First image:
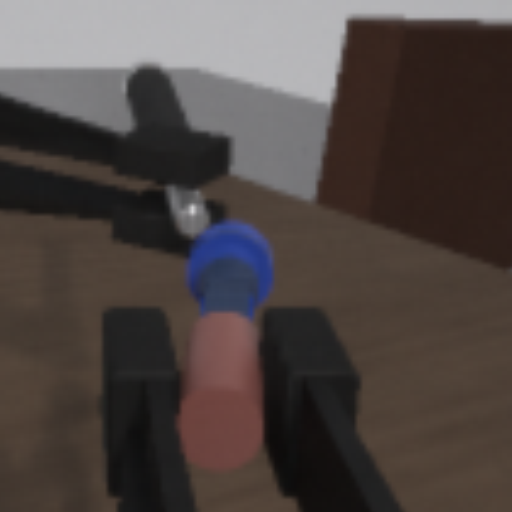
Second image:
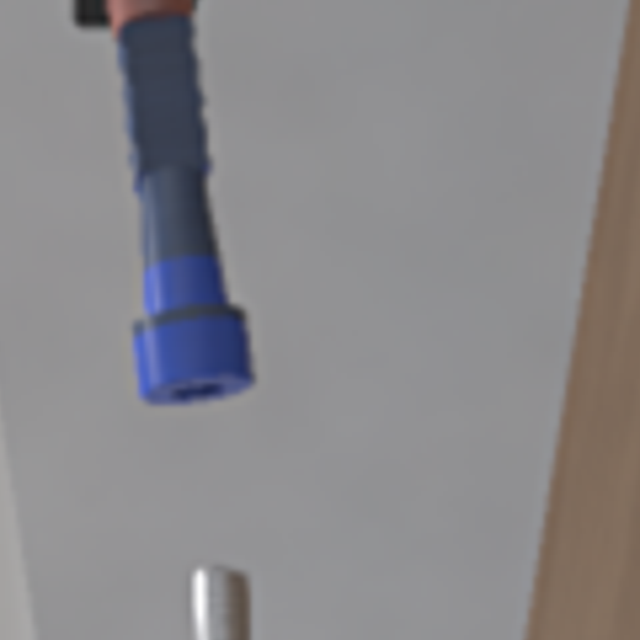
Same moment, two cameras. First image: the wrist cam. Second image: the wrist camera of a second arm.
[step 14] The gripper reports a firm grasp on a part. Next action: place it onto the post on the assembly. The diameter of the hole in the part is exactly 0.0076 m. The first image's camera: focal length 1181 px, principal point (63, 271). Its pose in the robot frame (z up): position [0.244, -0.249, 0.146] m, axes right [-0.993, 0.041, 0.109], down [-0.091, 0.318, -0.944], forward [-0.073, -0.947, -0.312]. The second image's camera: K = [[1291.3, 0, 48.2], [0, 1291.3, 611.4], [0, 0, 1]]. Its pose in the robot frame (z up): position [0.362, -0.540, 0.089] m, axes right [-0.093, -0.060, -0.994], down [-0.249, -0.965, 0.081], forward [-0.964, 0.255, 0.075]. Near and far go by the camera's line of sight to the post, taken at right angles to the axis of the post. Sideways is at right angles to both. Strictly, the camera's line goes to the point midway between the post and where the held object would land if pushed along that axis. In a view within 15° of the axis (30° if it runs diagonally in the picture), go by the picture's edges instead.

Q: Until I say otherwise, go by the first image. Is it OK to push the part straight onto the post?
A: Not yet. Swing the part's back end 6° to the right and 9° away from the viewer, pivoting on its leading end. Shift the part 4.7 mm to the left. Then slide it straight on.
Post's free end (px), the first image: (192, 223)
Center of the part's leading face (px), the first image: (230, 261)
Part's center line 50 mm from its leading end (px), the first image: (224, 343)
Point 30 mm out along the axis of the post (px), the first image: (209, 275)
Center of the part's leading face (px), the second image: (197, 391)
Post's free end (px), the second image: (220, 571)
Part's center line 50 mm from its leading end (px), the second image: (155, 43)
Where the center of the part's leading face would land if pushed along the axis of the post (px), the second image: (203, 579)
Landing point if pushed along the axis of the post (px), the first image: (213, 216)
